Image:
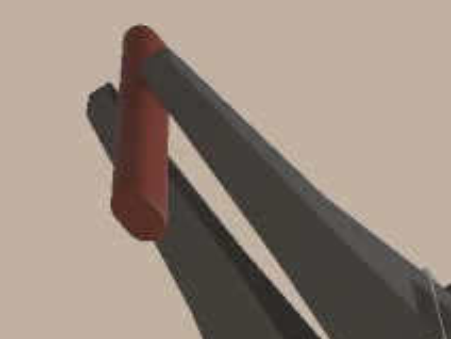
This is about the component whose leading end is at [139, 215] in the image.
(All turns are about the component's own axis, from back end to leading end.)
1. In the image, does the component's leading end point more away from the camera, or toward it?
toward
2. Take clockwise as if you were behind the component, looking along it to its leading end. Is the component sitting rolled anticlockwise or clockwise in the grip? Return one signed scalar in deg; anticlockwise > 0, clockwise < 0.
-4
